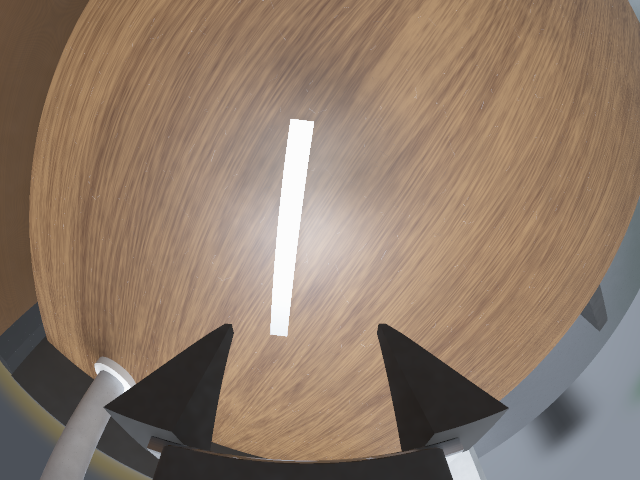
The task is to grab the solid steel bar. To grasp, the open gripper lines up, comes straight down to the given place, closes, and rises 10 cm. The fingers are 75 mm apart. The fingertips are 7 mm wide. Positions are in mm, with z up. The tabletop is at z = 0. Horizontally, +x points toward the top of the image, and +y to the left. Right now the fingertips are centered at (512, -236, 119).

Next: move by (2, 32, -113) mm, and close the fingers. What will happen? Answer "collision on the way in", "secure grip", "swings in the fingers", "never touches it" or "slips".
secure grip

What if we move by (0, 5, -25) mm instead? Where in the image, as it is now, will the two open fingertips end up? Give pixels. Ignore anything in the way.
(234, 301) and (360, 301)

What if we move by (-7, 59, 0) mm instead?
(147, 328) and (264, 340)

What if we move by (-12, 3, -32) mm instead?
(244, 310) and (360, 310)

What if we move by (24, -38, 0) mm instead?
(304, 291) and (452, 285)

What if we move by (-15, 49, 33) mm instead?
(141, 380) and (280, 401)

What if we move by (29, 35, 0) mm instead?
(159, 277) and (307, 282)

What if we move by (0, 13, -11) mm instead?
(216, 315) and (350, 317)

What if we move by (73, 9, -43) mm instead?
(221, 173) and (354, 170)
